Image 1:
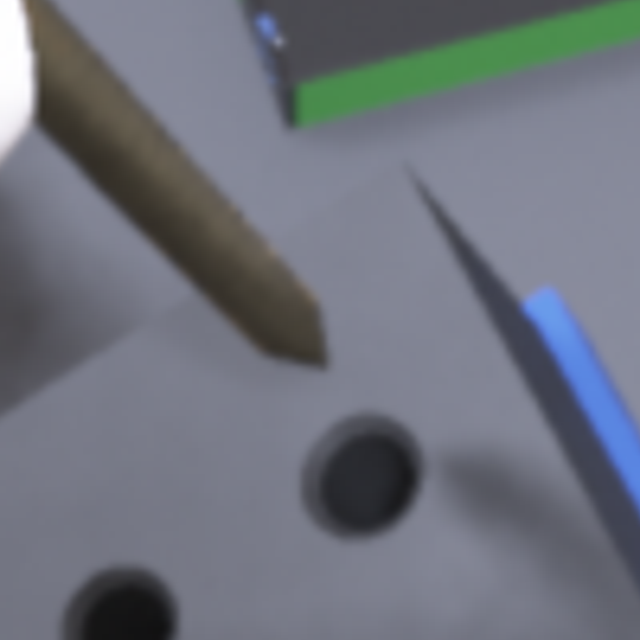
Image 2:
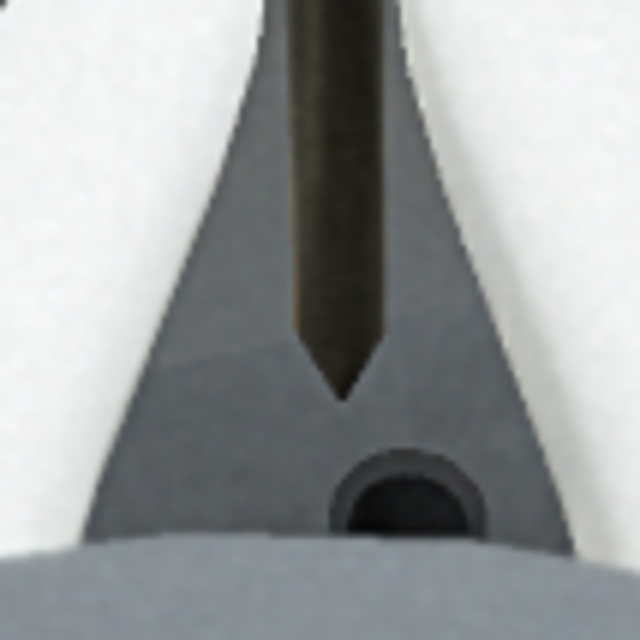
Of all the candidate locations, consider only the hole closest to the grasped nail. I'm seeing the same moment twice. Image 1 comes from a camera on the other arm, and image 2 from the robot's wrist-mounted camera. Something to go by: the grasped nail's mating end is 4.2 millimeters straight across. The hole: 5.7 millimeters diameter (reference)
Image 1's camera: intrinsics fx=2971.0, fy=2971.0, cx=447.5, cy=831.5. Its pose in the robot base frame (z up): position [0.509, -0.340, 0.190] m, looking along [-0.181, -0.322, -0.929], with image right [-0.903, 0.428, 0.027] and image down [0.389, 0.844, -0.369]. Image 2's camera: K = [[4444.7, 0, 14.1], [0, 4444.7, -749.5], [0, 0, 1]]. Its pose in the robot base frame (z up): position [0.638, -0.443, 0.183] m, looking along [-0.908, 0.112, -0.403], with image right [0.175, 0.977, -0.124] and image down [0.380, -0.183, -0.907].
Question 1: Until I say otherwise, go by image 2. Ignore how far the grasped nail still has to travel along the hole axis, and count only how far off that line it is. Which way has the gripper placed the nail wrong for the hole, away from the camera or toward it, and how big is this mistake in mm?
Away from the camera, 2 mm.

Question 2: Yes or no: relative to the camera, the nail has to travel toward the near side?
Yes

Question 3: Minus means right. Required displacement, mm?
-3 mm

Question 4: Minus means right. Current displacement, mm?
3 mm

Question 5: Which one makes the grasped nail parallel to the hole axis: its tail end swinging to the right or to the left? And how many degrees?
1° right

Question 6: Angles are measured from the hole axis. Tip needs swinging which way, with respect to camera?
Away from the camera.

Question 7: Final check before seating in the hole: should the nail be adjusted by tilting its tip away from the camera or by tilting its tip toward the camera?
It should be adjusted by tilting its tip 2° away from the camera.
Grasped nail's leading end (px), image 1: (324, 365)
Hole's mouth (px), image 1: (361, 476)
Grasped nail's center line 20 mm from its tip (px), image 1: (182, 212)
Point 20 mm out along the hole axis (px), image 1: (221, 354)
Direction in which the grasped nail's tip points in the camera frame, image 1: [0.30, 0.21, 0.93]
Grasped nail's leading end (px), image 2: (341, 395)
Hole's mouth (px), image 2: (408, 520)
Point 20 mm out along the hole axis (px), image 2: (416, 296)
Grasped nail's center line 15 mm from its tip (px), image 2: (338, 210)
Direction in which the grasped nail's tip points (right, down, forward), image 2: [0.06, 0.71, 0.70]
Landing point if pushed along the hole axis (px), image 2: (340, 486)
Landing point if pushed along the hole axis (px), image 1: (378, 416)

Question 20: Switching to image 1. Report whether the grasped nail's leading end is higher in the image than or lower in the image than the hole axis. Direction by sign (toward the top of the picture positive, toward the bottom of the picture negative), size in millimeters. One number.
3

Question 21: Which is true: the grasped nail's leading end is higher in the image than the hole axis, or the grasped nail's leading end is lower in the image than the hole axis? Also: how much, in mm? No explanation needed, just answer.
3 mm higher
